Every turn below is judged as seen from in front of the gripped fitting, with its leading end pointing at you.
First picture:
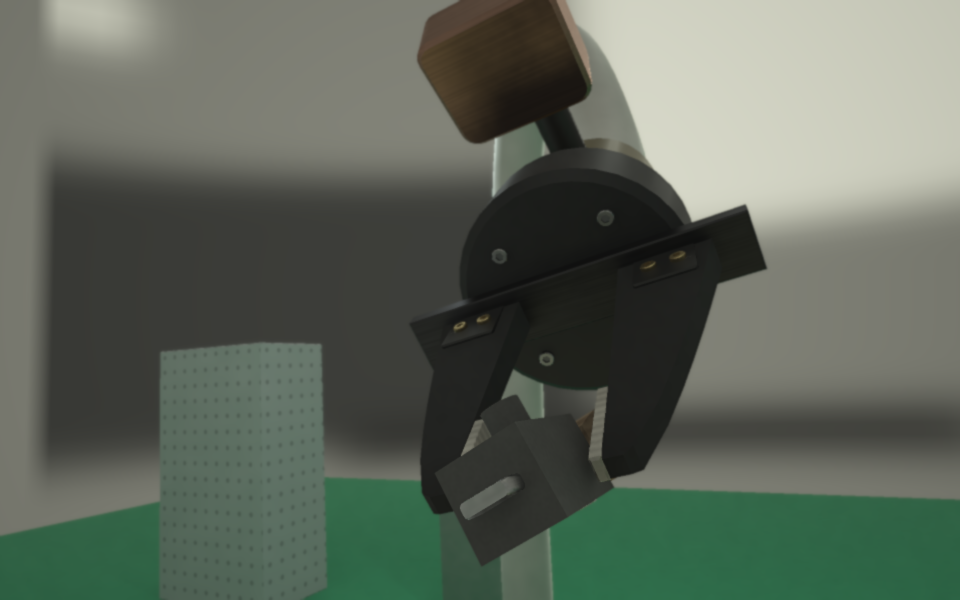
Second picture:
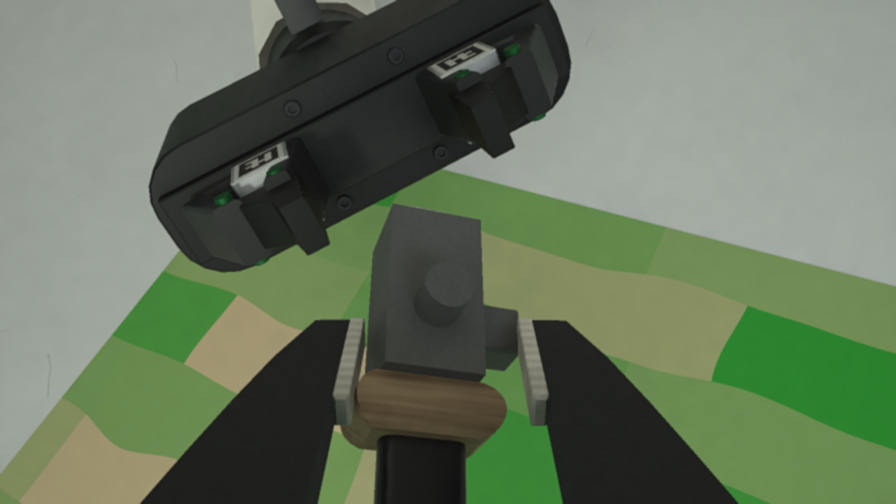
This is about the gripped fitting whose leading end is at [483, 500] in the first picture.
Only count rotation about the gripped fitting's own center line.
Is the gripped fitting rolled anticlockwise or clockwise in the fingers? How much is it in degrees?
Anticlockwise, 17°
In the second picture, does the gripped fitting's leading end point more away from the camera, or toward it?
Away
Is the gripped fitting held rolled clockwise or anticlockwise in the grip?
Anticlockwise
